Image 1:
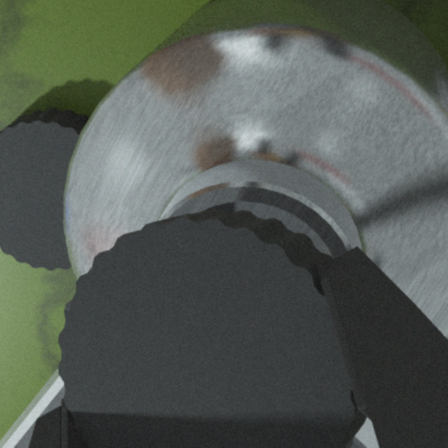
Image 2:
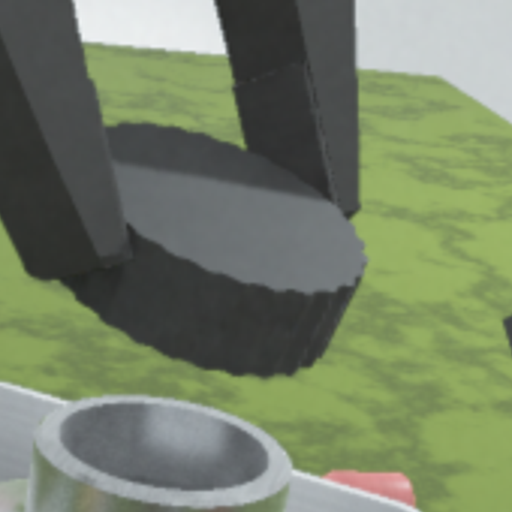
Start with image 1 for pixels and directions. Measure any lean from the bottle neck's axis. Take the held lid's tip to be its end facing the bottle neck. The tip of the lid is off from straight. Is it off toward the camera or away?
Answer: away

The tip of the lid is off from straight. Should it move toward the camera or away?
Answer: toward

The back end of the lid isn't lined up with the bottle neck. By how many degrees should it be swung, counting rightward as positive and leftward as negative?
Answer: +14°

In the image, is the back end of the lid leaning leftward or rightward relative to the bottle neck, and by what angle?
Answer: Leftward, 14°
